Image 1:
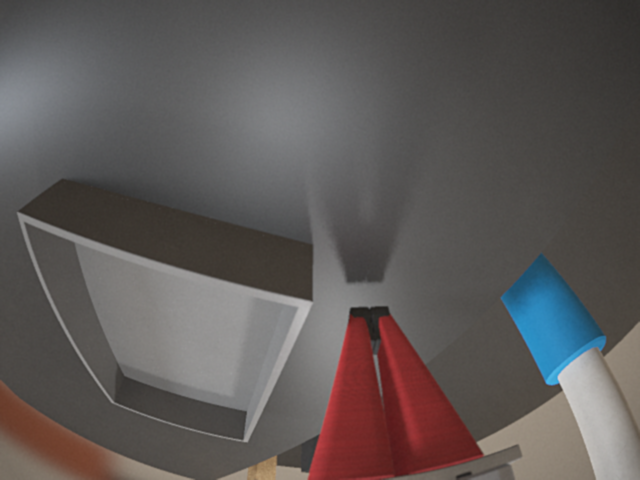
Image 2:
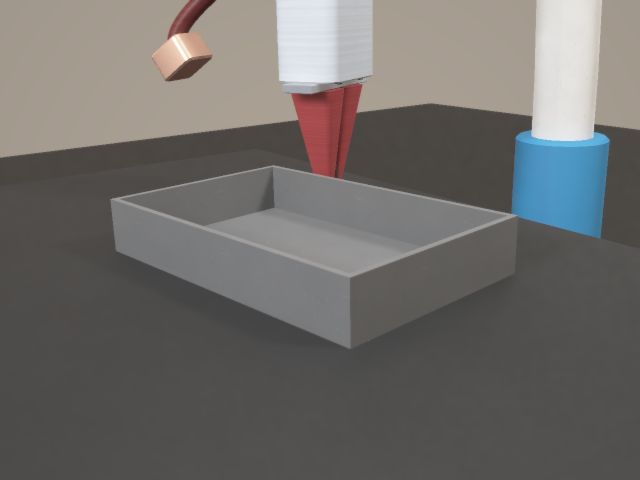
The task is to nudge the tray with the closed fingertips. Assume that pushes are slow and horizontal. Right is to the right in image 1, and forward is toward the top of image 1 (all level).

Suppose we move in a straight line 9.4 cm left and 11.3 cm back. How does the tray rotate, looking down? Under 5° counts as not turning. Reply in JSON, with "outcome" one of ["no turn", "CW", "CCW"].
{"outcome": "CW"}

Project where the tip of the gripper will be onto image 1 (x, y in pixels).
[233, 400]

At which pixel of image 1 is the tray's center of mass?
[170, 350]
